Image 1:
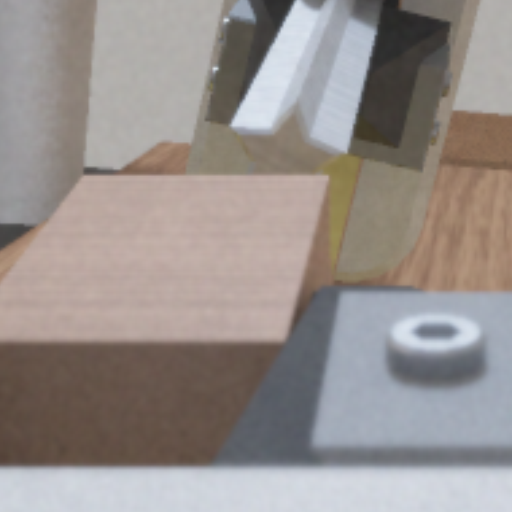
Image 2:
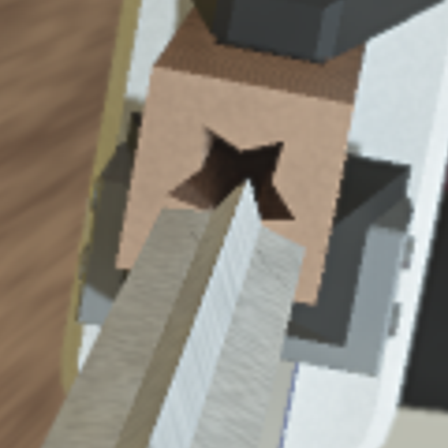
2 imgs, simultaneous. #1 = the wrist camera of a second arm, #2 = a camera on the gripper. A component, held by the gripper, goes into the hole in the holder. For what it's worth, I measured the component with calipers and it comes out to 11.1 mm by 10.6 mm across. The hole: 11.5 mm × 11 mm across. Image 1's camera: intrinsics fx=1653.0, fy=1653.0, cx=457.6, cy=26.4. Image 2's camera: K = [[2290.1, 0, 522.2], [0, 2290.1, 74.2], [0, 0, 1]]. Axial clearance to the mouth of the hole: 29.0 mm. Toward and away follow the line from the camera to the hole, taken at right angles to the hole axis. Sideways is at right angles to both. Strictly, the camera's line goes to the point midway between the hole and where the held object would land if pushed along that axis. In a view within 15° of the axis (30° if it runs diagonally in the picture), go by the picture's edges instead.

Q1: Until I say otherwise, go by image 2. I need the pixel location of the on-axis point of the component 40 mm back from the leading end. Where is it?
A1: (162, 429)

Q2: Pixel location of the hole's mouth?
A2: (234, 186)

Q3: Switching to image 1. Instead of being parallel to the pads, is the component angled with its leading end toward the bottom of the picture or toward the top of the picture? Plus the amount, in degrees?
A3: 0.0°

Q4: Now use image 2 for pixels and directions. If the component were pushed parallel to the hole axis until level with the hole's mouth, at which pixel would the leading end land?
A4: (259, 161)

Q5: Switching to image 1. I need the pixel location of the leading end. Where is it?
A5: (283, 159)

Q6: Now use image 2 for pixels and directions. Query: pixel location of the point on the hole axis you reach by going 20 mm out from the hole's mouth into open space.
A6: (210, 246)

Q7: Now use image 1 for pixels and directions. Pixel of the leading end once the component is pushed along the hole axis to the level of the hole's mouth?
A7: (244, 265)

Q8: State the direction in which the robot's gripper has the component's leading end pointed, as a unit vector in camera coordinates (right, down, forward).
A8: [0.00, 0.20, -0.98]

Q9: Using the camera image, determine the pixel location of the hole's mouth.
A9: (210, 287)

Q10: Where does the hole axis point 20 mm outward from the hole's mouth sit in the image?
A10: (243, 207)

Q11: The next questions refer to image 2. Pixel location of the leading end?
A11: (228, 248)

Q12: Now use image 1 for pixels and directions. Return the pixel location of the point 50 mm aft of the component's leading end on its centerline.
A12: (325, 46)

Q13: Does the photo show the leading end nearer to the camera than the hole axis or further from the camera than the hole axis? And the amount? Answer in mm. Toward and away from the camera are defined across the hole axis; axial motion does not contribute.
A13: Nearer, 2.7 mm

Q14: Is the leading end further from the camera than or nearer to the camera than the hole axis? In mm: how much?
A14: Nearer, 2.7 mm

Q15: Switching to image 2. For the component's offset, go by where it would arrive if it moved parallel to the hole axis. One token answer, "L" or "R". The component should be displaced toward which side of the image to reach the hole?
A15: L

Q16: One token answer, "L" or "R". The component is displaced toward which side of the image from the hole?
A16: R
